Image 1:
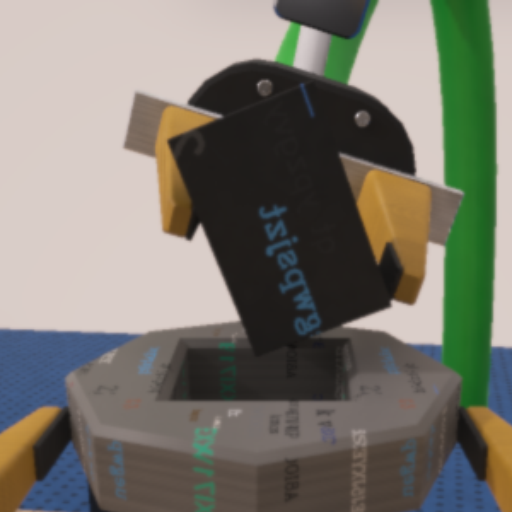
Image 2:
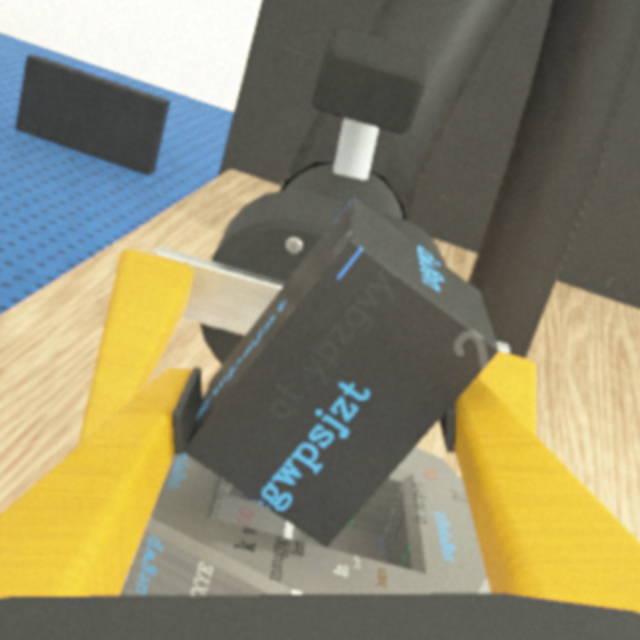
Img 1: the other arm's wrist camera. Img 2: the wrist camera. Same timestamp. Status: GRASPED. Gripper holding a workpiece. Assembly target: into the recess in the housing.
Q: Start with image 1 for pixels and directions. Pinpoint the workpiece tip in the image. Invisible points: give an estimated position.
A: (321, 315)
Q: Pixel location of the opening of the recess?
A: (262, 365)
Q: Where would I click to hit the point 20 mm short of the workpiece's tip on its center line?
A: (290, 232)
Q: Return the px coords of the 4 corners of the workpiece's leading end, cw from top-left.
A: (261, 322), (379, 278), (392, 307), (255, 357)
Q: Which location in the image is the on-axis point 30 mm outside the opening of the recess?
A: (260, 228)
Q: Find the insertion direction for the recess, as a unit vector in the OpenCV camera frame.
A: [0.00, 0.93, 0.38]
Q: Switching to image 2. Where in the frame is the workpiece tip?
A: (263, 459)
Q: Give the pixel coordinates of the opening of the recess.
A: (320, 492)
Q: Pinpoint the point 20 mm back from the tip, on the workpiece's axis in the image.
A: (327, 382)
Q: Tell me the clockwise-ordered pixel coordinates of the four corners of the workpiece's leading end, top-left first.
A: (209, 381), (332, 465), (325, 548), (181, 452)
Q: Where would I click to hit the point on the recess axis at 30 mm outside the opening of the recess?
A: (363, 357)
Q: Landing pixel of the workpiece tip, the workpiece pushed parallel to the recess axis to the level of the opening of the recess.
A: (252, 499)
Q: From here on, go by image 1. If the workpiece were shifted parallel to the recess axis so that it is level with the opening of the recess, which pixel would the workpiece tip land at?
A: (321, 351)
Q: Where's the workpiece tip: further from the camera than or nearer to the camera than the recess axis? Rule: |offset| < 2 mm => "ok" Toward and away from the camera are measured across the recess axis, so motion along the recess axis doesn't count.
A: Further
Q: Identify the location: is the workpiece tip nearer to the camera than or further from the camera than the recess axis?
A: Further
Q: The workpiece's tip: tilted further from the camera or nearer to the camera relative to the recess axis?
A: Nearer
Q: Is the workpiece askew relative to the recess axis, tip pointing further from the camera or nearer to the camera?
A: Nearer
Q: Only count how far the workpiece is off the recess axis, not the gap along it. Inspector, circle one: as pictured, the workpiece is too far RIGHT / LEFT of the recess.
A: Right
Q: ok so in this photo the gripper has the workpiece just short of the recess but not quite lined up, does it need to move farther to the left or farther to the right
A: farther to the left
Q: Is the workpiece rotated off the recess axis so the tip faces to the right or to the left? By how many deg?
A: 21.0° right
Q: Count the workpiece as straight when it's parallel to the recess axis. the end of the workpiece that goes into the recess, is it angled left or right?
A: right
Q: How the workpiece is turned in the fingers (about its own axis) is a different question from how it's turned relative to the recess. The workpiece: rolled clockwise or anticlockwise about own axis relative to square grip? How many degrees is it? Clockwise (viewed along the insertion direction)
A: 1.8° clockwise
